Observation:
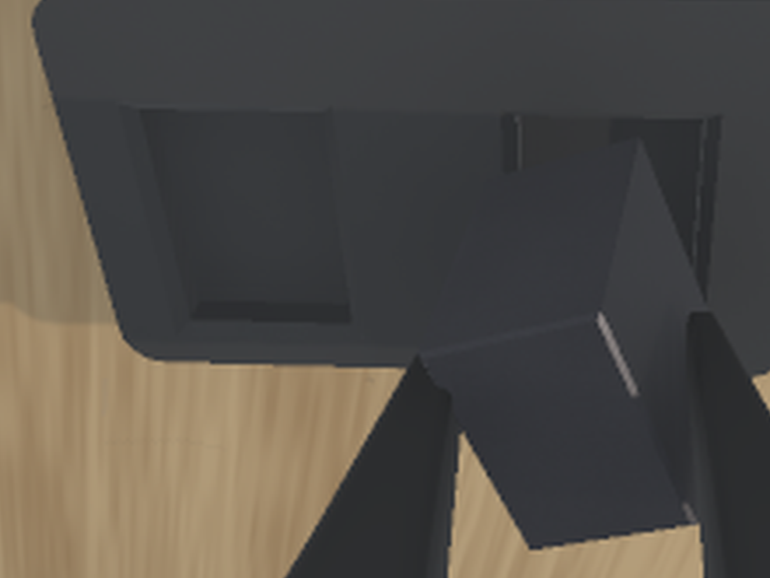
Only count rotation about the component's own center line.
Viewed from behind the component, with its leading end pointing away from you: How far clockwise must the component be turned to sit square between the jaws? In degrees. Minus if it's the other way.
+21.6

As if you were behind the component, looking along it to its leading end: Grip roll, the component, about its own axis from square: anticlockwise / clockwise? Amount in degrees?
Anticlockwise, 21.6 degrees

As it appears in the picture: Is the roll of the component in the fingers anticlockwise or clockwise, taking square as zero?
Anticlockwise

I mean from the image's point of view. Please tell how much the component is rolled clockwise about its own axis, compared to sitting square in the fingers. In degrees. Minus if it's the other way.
-21.6

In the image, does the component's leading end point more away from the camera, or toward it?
Away
